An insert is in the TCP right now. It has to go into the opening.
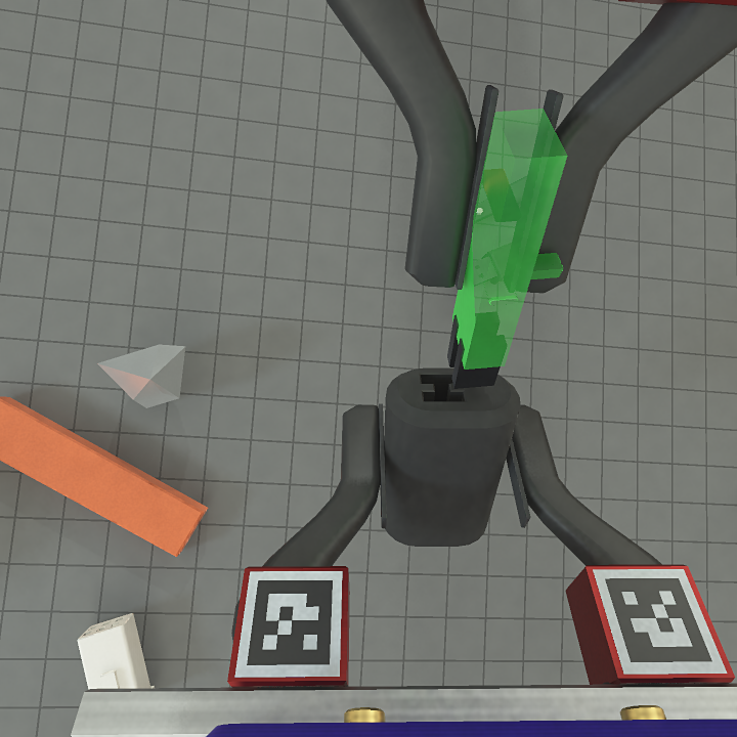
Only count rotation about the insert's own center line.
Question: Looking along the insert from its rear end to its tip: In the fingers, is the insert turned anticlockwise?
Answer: yes
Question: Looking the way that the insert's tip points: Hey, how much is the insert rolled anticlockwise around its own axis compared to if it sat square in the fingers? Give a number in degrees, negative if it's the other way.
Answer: 6.3
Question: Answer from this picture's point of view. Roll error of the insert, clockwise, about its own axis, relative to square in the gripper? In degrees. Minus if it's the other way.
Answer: -6.3
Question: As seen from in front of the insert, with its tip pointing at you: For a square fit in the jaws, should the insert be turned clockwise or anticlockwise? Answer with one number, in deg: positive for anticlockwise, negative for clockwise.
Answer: 6.3
